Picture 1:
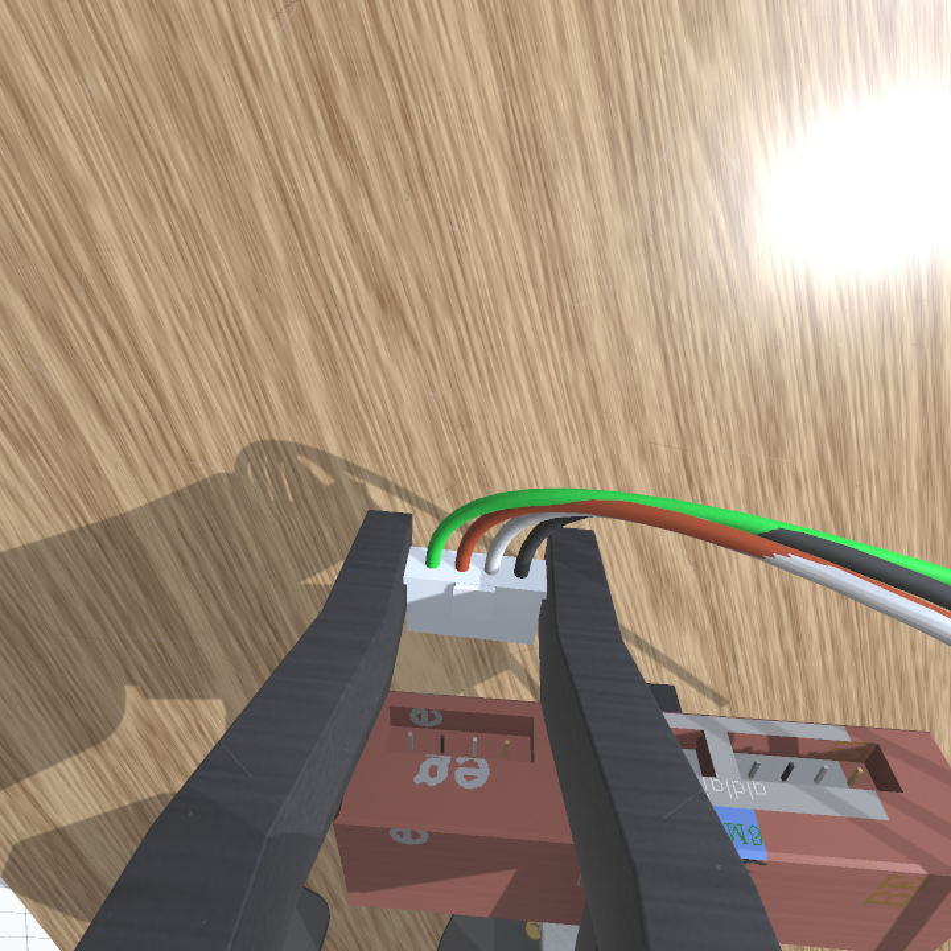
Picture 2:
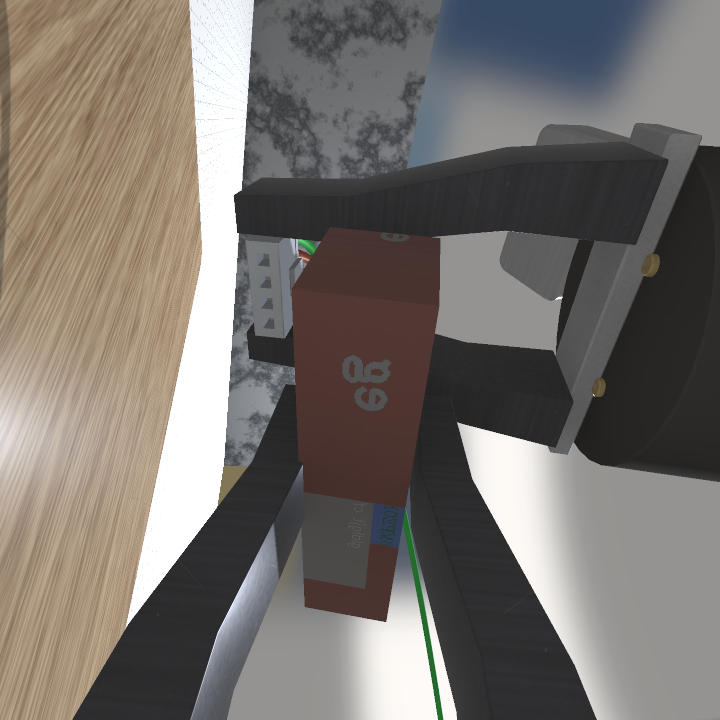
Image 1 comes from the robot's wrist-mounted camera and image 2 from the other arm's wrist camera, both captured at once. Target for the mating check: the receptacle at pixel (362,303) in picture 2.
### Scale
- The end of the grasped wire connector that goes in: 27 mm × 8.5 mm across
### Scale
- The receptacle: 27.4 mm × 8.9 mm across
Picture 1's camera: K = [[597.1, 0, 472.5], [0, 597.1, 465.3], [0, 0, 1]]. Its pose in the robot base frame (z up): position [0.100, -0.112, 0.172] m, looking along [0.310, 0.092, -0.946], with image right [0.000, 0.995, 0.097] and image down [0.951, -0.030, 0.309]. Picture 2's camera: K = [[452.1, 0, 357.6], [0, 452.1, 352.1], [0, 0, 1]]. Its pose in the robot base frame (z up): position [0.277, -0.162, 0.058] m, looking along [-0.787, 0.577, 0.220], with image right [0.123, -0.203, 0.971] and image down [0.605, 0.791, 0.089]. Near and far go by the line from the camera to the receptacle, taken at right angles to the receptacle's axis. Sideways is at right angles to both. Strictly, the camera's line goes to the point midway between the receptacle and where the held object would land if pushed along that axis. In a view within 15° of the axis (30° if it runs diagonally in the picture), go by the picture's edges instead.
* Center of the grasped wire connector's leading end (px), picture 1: (471, 623)
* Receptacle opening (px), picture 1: (458, 733)
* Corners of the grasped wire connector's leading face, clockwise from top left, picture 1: (413, 601), (533, 615), (533, 645), (406, 631)
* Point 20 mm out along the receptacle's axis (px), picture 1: (460, 663)
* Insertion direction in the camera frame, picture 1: [-0.03, 0.83, 0.56]
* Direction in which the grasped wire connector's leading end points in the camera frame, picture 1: [-0.06, 0.82, 0.56]
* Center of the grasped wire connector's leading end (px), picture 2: (265, 292)
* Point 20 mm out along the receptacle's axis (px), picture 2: (372, 270)
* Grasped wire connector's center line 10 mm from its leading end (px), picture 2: (277, 277)
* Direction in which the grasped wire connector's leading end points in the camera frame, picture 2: [-0.15, 0.53, -0.84]
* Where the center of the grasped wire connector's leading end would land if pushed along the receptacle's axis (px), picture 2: (265, 293)
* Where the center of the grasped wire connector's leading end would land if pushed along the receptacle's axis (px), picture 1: (471, 625)
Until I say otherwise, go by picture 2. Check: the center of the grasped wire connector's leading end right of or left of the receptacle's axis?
Left
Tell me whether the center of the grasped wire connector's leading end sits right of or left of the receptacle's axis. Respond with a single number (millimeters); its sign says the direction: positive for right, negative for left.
-23.0
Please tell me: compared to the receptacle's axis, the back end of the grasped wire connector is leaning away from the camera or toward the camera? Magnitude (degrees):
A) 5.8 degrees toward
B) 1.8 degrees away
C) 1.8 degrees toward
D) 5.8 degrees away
B
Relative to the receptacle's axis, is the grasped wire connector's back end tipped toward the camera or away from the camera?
Away
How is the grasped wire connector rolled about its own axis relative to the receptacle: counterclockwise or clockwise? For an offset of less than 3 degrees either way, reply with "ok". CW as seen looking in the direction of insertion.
ok
